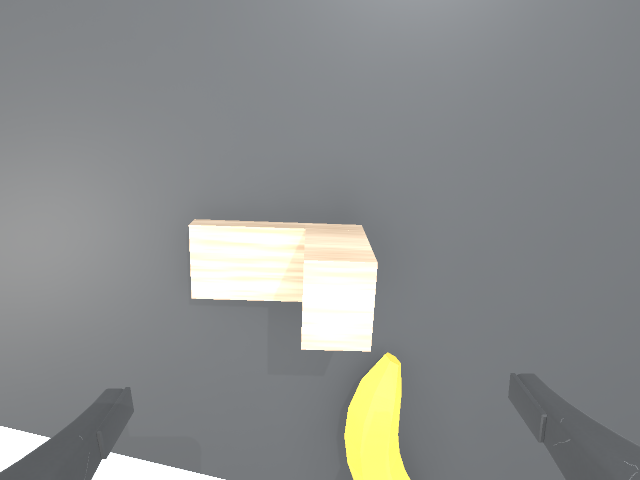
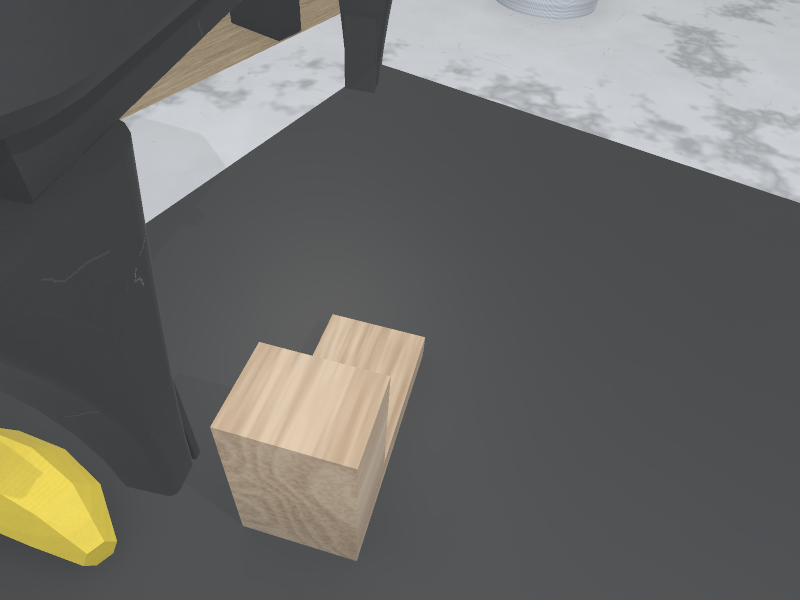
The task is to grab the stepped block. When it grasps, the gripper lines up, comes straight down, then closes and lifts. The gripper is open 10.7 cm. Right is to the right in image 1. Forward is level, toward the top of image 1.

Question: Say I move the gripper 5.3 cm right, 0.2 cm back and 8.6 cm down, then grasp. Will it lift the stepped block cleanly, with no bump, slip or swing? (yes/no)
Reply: no

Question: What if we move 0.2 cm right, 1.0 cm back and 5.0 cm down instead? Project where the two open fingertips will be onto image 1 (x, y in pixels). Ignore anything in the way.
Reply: [189, 343] and [460, 333]

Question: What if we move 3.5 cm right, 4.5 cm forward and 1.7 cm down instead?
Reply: [256, 227] and [618, 215]

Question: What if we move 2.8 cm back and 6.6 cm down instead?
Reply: [195, 362] and [440, 353]

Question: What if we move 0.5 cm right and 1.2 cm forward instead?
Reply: [147, 361] and [532, 347]
